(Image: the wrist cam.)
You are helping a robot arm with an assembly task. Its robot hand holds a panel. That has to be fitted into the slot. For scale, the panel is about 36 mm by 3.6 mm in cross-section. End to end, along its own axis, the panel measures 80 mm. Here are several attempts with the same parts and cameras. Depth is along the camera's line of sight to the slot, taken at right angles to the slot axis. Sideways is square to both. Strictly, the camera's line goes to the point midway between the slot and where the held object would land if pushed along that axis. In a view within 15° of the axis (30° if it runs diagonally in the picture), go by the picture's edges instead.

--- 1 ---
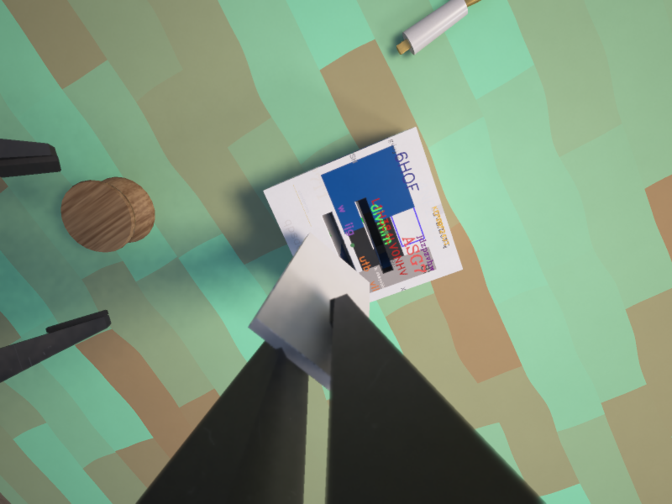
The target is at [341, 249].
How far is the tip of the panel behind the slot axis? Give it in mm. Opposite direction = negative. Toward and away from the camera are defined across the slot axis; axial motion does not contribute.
+2.4

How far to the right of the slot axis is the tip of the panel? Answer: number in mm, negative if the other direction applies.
-1.2

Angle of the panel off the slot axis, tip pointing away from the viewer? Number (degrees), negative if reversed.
-2.2

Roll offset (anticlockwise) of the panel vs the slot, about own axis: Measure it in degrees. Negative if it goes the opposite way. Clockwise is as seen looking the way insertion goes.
+27.0

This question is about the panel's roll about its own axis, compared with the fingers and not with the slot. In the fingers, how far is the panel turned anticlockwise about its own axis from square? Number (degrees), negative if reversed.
+27.1

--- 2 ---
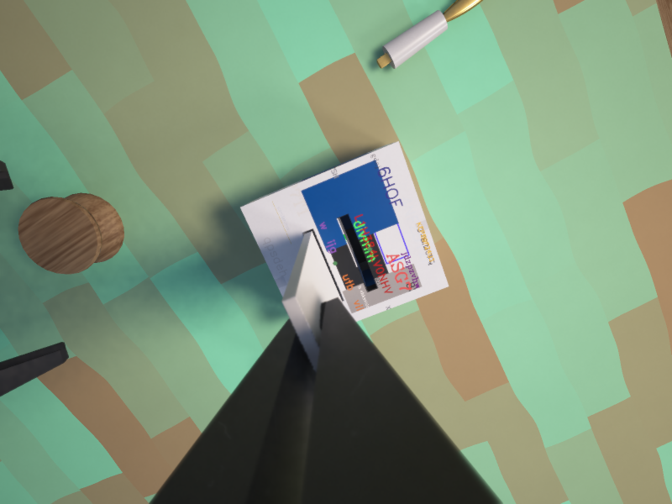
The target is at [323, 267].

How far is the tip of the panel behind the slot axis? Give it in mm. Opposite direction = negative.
0.0

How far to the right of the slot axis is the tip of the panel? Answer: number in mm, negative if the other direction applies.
0.0

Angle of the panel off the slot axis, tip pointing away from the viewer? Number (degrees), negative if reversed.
0.0

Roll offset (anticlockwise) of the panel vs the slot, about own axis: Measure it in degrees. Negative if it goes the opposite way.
0.0

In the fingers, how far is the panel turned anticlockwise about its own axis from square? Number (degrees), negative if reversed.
0.0

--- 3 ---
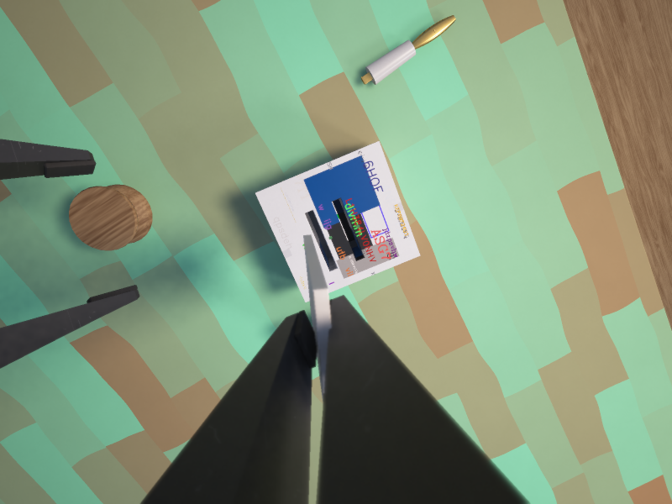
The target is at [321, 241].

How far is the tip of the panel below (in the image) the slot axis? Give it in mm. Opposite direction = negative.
+5.7

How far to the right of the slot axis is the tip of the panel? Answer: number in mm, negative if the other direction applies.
-6.0

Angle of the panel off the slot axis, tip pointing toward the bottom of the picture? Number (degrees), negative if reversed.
+1.2

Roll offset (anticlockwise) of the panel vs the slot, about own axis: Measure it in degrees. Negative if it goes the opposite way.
-17.8

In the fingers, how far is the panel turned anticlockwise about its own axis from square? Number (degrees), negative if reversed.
-17.8

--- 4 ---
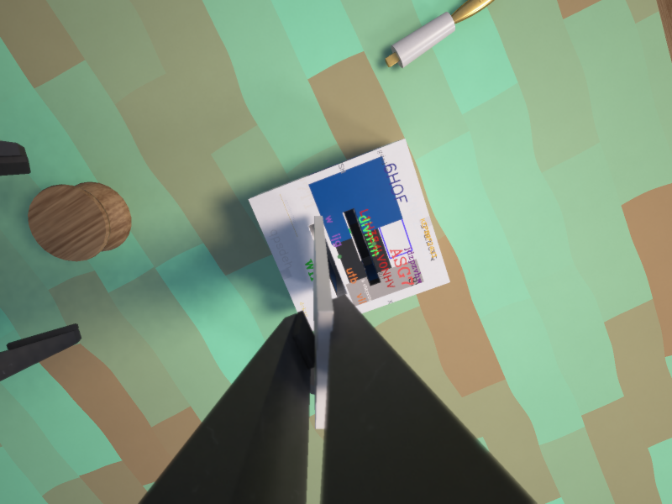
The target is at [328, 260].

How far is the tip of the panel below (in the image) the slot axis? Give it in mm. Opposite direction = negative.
-4.7

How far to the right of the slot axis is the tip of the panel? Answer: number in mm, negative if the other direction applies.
-4.8

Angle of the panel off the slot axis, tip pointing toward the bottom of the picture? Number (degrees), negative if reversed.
-7.4

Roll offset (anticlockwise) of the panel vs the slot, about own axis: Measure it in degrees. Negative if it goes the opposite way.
-22.5

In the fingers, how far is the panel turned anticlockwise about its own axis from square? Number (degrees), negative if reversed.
-24.0

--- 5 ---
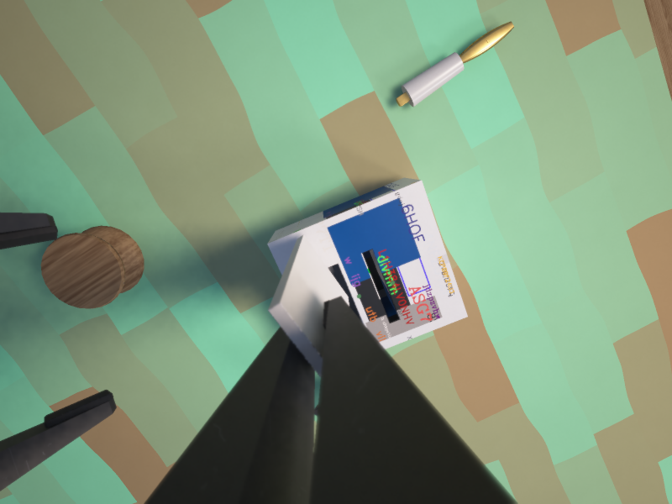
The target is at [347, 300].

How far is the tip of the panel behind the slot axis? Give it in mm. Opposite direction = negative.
-17.8

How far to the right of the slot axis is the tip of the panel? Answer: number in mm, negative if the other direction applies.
-9.0

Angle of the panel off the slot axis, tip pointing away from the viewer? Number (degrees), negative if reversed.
-0.4

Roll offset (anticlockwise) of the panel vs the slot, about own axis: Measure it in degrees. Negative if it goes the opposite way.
+11.9

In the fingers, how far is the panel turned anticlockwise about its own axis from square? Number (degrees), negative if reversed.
+11.9

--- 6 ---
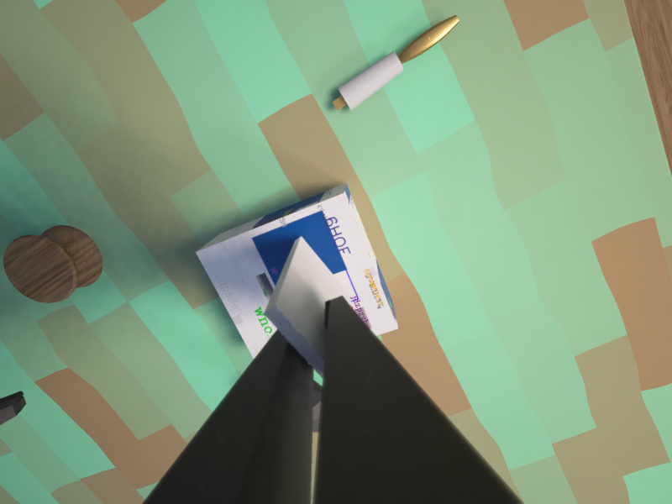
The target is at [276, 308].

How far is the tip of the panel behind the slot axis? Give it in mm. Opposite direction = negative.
-27.9

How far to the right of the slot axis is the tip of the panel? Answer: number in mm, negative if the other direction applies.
+14.1

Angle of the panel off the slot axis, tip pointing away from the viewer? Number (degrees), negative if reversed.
+5.1

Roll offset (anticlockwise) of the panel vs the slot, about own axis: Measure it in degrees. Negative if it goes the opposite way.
+16.1

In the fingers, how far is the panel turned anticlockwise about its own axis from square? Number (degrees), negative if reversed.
+16.1

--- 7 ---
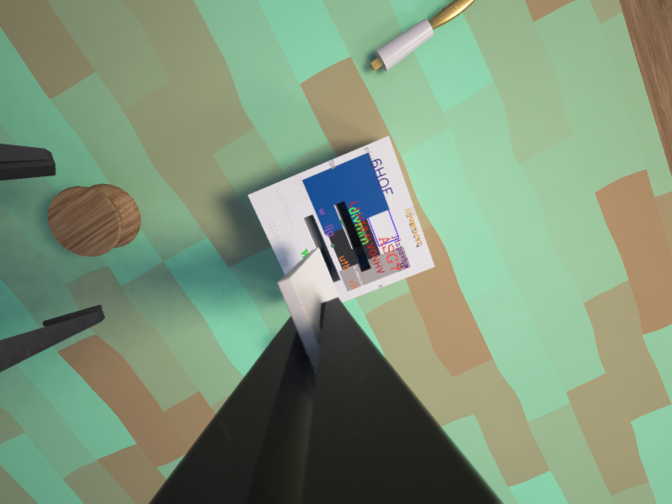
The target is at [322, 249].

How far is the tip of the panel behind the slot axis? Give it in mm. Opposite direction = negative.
+11.2

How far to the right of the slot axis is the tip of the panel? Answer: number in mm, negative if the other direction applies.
+4.3

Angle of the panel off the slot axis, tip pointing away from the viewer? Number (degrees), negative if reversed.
+8.2

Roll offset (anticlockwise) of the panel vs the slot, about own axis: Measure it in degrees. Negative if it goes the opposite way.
0.0

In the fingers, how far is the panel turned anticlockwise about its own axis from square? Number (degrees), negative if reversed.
0.0

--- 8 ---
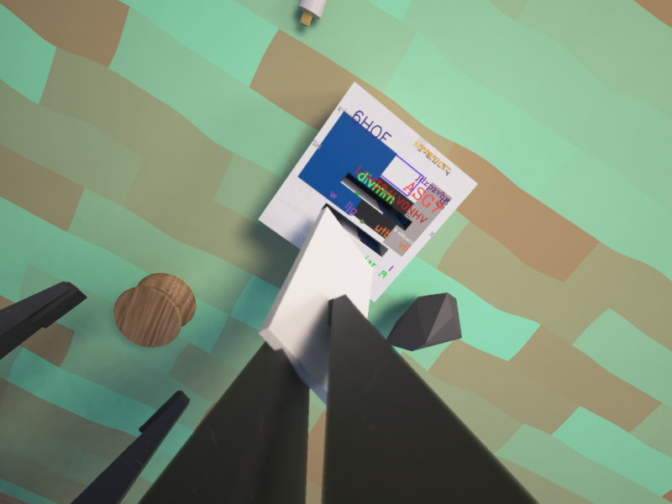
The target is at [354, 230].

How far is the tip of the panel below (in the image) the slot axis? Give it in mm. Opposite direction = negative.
+1.5

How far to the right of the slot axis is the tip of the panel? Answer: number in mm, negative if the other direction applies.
-3.2

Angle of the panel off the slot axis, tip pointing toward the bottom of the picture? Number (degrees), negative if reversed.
-10.1

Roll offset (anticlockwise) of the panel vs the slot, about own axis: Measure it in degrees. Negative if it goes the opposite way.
-18.2

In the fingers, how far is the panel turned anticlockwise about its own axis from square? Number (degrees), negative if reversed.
+13.9
